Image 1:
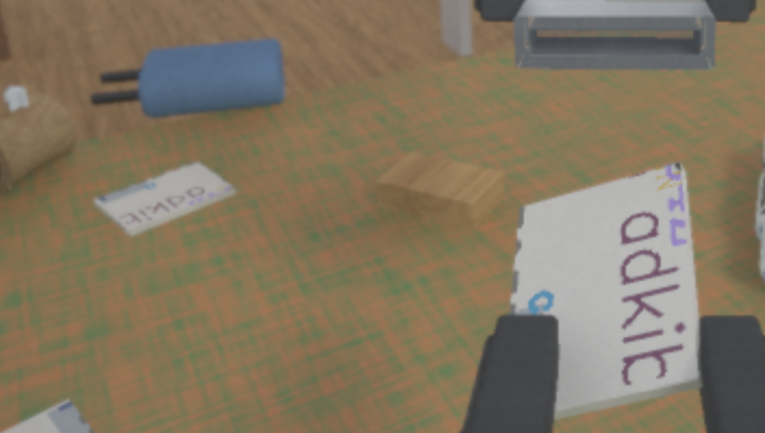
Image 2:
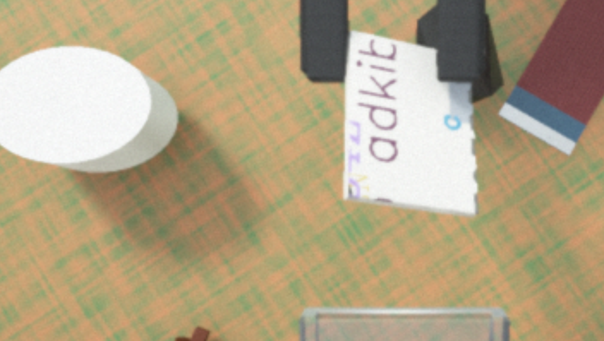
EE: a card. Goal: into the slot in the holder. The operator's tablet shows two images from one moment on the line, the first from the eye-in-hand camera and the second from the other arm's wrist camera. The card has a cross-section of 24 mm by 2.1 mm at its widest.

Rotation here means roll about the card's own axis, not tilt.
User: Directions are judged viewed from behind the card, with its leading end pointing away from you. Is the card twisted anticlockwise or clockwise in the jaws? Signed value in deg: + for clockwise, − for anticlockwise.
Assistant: -22
